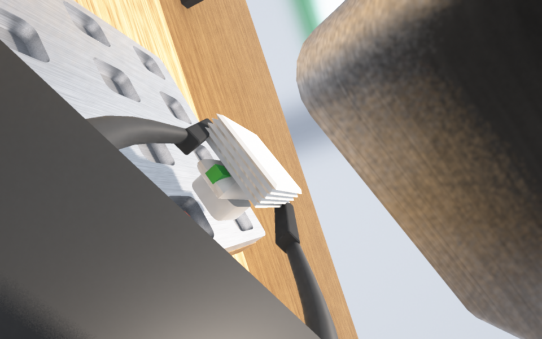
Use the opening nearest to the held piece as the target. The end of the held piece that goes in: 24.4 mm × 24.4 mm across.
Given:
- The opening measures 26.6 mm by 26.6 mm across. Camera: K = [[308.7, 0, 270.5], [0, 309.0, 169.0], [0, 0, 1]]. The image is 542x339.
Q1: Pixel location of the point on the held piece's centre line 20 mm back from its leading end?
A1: (242, 176)
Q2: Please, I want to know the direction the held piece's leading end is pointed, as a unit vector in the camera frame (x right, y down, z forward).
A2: [-0.73, 0.66, 0.18]
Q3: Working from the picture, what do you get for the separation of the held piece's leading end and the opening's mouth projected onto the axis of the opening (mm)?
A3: 13
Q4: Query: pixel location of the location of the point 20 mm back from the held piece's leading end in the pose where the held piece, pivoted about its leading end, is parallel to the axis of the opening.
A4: (244, 179)
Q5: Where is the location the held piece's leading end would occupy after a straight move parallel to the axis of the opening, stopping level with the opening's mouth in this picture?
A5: (194, 216)
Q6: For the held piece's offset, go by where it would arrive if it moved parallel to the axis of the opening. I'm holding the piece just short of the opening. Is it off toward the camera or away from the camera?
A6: It's off away from the camera.
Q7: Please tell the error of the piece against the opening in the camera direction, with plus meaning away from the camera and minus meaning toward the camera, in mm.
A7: +3 mm
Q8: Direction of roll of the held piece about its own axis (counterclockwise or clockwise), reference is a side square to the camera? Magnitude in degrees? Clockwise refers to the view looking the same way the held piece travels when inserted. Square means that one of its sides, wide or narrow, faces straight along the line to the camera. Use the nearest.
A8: 20° clockwise
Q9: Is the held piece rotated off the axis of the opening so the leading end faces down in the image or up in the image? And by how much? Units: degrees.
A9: 6° down
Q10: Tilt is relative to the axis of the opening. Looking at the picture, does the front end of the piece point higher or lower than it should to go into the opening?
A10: lower
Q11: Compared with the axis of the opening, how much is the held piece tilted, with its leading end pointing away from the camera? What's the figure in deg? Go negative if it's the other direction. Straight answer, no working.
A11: -2
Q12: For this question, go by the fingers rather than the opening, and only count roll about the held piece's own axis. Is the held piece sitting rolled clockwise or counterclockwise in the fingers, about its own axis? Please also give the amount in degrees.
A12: 29° clockwise
